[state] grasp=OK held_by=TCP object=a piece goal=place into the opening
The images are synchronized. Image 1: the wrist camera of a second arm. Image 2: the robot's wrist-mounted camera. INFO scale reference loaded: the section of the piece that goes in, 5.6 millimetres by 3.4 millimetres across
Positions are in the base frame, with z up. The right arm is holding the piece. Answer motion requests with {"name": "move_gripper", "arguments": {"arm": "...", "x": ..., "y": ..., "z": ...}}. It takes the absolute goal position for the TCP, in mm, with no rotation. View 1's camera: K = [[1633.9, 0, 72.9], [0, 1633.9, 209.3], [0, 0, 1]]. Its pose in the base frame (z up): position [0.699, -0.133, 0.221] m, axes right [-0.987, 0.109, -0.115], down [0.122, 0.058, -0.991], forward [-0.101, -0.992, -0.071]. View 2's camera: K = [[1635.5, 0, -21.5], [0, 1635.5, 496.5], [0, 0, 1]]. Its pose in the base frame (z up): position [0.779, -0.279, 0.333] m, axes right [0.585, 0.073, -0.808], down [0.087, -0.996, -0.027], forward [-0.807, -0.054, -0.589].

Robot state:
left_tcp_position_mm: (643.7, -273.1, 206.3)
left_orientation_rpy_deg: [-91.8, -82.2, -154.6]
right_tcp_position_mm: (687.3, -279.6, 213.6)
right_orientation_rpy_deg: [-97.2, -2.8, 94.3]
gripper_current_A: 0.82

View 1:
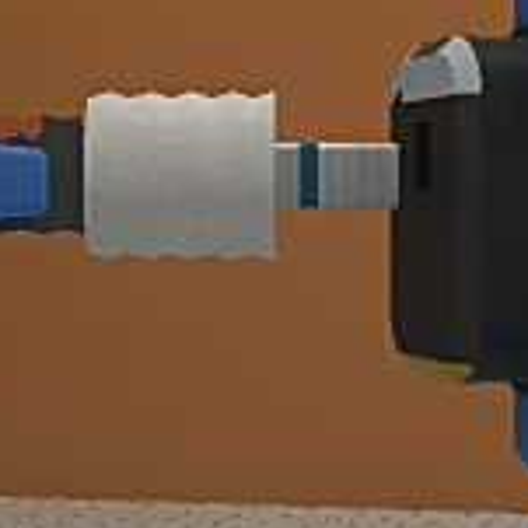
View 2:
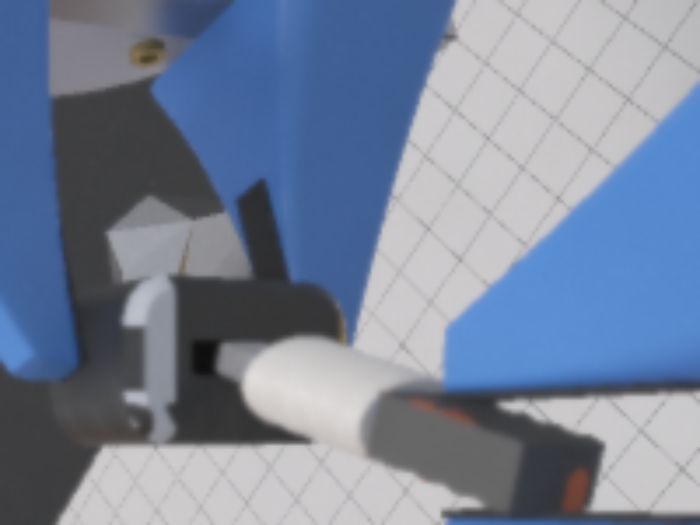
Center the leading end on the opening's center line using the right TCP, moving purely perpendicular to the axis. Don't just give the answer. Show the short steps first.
Now at (687.3, -279.6, 213.6)
Move by (-0.2, 0.0, 1.7)
x: 687.3 - 0.2 = 687.1
y: -279.6 + 0.0 = -279.6
z: 213.6 + 1.7 = 215.3
So: {"name": "move_gripper", "arguments": {"arm": "right", "x": 687.1, "y": -279.6, "z": 215.3}}

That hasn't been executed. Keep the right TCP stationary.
{"name": "move_gripper", "arguments": {"arm": "right", "x": 687.3, "y": -279.6, "z": 213.6}}
